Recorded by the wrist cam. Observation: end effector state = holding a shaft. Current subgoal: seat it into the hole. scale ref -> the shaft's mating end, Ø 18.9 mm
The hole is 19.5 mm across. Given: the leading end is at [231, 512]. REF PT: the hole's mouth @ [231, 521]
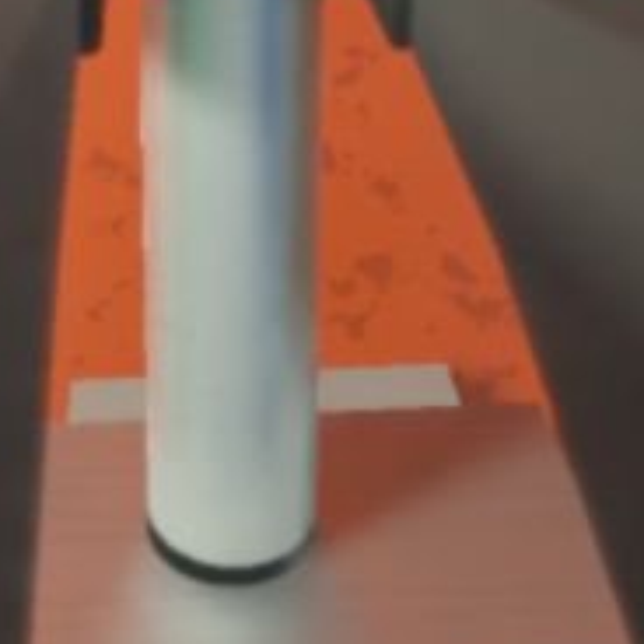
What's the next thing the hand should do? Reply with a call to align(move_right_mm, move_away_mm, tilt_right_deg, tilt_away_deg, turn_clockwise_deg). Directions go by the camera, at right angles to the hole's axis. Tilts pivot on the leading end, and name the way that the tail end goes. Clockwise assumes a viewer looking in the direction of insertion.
align(0.0, 0.1, -2, 1, 0)
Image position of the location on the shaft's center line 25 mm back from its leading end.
[231, 319]
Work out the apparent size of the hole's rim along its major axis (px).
170
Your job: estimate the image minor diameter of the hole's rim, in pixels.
122
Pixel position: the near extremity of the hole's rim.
[234, 587]
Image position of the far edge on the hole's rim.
[230, 464]
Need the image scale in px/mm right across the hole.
8.7
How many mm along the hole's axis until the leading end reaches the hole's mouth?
1.3 mm
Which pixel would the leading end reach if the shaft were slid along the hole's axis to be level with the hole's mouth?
[232, 522]
